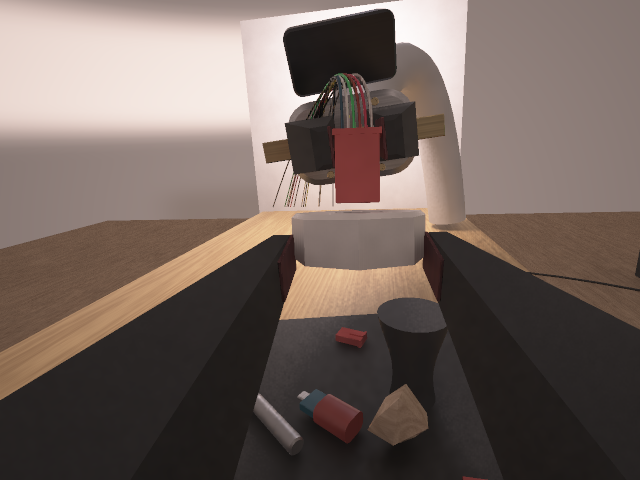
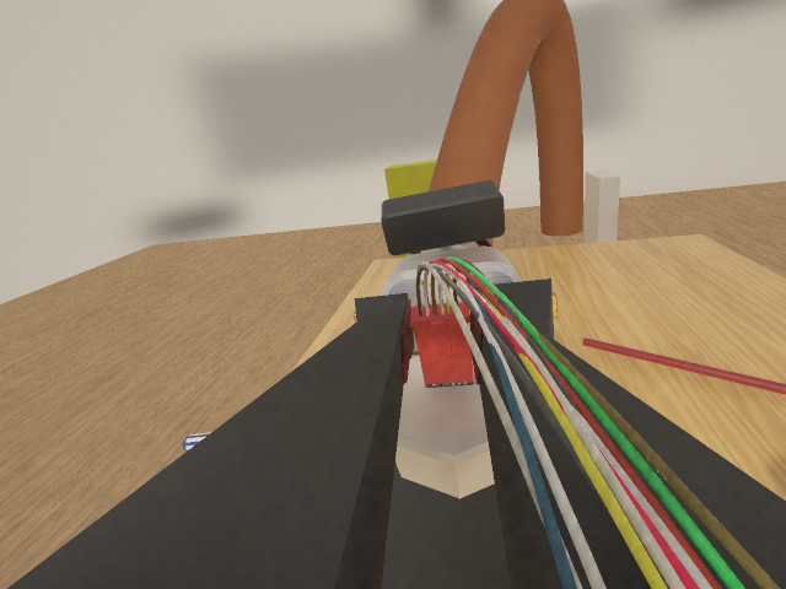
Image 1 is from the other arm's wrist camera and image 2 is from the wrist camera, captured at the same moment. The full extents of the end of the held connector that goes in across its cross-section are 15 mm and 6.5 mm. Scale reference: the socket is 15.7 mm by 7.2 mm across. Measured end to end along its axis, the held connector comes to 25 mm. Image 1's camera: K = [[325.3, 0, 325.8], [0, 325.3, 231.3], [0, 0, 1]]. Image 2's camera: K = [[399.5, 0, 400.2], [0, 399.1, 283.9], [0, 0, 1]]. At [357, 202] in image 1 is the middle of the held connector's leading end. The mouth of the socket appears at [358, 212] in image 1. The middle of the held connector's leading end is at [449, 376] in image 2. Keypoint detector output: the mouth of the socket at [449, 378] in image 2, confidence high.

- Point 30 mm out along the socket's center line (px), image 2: [438, 300]
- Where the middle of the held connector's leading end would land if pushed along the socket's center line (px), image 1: [357, 211]
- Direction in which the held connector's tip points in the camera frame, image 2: [0.18, 0.84, 0.51]
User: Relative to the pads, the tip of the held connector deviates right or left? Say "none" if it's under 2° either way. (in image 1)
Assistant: Left
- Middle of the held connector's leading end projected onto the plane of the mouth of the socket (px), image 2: [450, 383]
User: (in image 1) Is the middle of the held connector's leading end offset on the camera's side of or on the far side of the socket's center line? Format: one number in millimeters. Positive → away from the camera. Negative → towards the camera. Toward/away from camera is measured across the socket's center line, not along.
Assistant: +2
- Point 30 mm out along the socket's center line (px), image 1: [356, 121]
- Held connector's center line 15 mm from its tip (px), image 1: [357, 159]
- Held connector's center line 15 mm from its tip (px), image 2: [443, 338]
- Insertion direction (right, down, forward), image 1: [0.03, 1.00, 0.09]
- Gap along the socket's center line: 3 mm
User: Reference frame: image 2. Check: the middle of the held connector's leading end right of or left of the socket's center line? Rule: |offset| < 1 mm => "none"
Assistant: none
